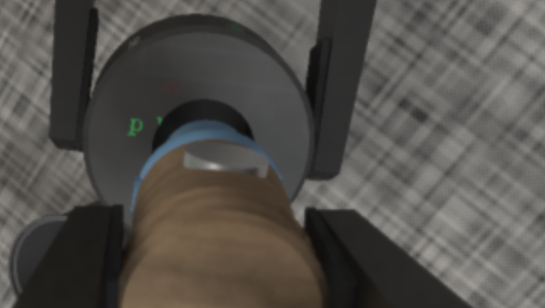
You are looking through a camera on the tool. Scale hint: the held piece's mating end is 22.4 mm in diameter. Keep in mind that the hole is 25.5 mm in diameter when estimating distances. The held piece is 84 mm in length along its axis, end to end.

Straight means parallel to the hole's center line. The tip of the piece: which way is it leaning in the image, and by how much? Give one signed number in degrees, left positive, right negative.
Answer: -2°
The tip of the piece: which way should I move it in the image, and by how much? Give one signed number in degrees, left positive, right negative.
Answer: 2°
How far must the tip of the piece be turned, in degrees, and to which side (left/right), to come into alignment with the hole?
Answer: 2 degrees, left
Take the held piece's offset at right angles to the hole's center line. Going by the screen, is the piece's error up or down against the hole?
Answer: The error is down on the screen.
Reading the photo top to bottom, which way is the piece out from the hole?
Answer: Toward the bottom
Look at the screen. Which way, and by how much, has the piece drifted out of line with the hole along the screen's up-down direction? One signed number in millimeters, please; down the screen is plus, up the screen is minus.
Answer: +2.2 mm
